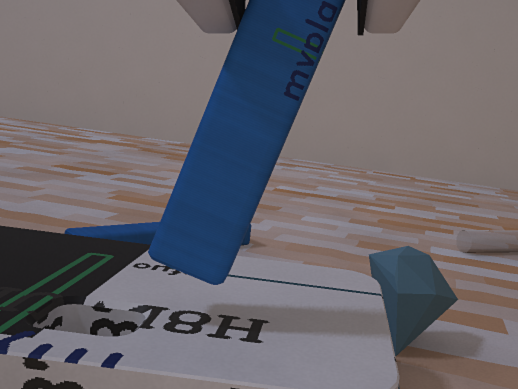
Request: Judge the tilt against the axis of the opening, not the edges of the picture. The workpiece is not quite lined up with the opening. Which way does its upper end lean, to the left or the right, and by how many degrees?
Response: To the right, 16°
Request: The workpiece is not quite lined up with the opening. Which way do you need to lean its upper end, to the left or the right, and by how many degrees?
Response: To the left, 16°
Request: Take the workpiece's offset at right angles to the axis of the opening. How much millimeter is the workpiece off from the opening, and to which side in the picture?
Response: 16.5 mm to the right
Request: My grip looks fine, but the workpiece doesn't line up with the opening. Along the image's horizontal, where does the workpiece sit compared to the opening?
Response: To the right of it.
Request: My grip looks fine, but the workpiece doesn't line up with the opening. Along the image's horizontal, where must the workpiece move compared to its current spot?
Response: To the left of it.
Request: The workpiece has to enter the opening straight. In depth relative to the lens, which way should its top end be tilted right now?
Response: Away from the lens
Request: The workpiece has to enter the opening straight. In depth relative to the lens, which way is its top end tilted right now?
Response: Toward the lens
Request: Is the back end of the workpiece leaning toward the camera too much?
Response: Yes
